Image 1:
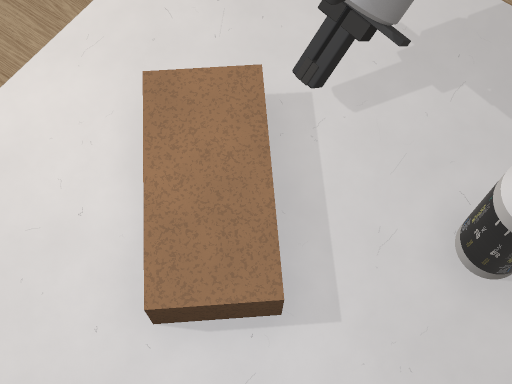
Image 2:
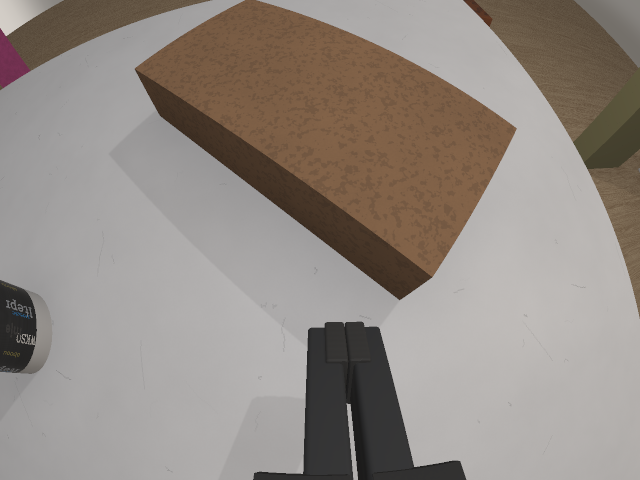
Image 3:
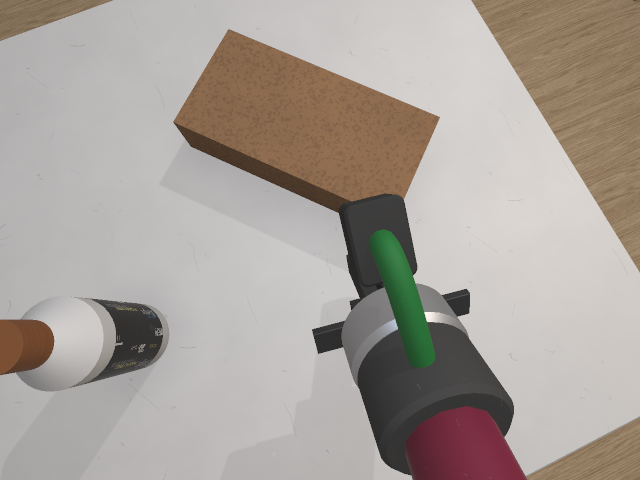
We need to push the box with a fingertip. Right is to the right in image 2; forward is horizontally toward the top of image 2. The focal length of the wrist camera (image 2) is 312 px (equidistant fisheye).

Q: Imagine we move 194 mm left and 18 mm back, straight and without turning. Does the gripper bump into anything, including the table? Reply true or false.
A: true

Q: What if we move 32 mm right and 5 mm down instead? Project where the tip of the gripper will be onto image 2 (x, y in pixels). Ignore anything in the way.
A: [417, 342]

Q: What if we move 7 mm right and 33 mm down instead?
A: [352, 346]

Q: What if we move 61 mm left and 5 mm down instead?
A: [195, 339]

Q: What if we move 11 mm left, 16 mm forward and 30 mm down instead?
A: [315, 314]

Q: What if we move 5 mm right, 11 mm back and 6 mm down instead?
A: [353, 372]
